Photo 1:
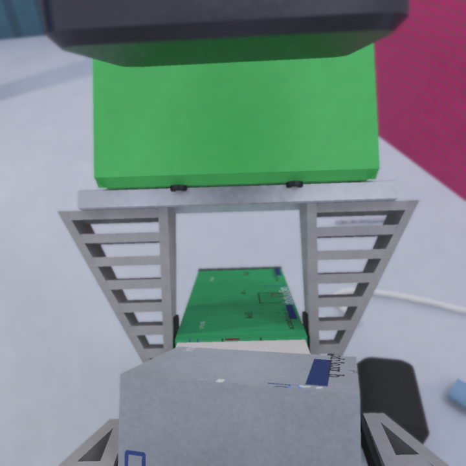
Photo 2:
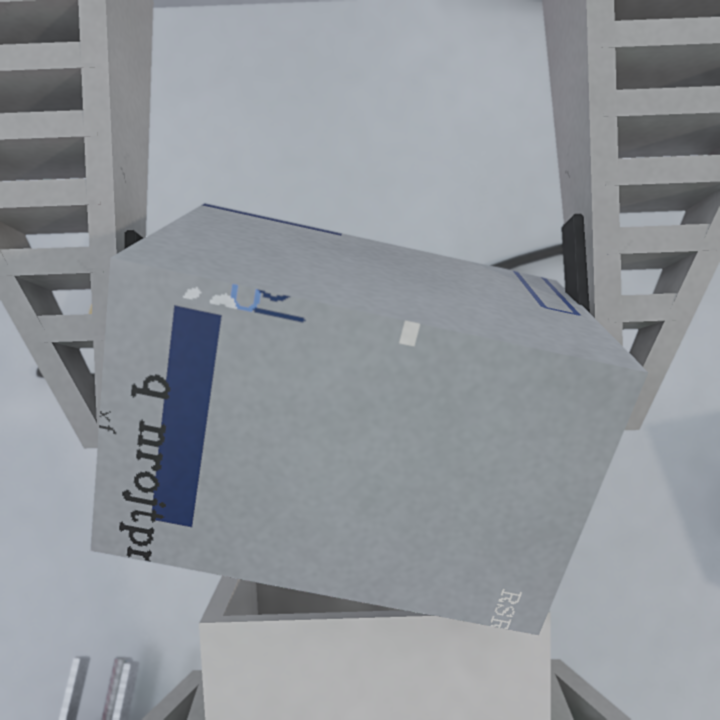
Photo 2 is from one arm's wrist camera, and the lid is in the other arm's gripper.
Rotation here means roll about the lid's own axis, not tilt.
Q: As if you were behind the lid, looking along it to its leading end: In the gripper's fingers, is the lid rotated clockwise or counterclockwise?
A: Clockwise
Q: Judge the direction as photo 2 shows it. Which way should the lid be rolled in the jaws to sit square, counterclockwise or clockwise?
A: Counterclockwise
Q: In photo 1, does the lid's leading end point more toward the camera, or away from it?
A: Away
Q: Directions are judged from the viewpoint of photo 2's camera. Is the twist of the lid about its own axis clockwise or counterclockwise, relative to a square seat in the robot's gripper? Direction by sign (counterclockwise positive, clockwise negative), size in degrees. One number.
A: -2
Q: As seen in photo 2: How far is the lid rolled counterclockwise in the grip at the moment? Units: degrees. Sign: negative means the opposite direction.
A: -2
